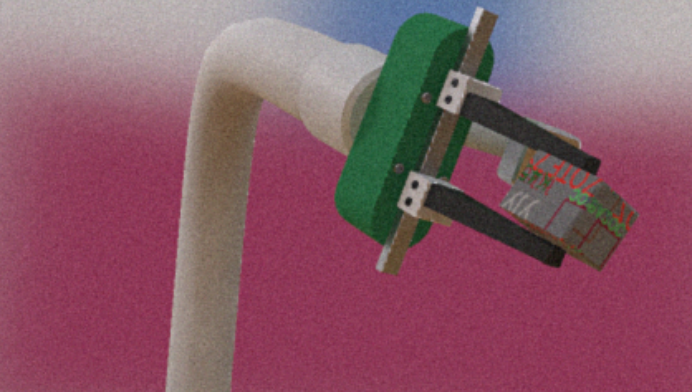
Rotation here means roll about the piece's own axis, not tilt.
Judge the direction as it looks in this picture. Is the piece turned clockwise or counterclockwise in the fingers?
Clockwise
